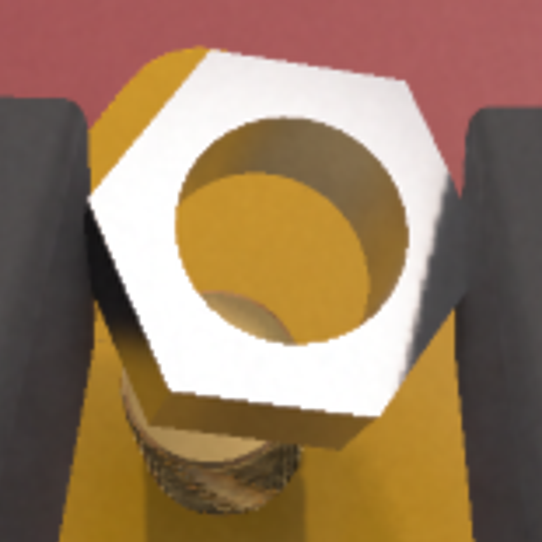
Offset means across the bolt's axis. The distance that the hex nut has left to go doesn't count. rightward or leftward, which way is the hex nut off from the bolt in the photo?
rightward

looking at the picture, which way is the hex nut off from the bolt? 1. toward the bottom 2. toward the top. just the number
2

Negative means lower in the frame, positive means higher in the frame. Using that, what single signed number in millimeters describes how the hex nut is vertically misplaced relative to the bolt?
+3.4 mm

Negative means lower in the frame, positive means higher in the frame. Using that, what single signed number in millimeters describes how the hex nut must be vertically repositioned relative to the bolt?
-3.4 mm

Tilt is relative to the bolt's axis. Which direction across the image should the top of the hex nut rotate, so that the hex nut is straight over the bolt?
Left
